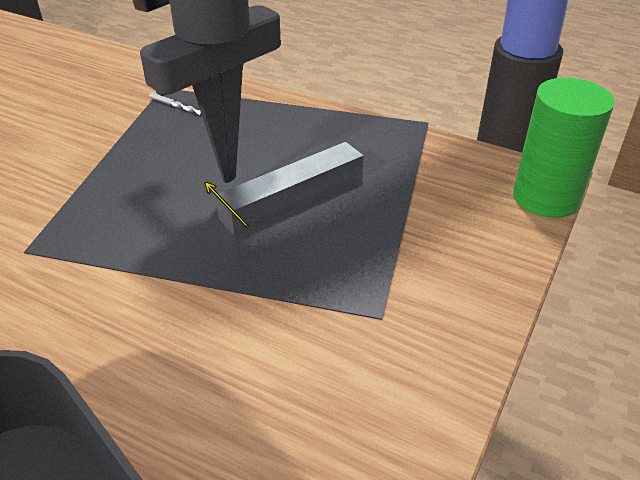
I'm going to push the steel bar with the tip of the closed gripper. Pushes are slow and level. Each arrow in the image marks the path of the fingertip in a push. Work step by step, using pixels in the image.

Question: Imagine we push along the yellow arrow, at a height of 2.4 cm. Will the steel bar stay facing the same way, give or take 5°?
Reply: Center of mass: [292, 186]
Path: [246, 225] to [206, 183]
Looking along the push, its line passes 7.4 cm left of the center of mass.
Pushing on the left turns it clockwise.
Answer: No
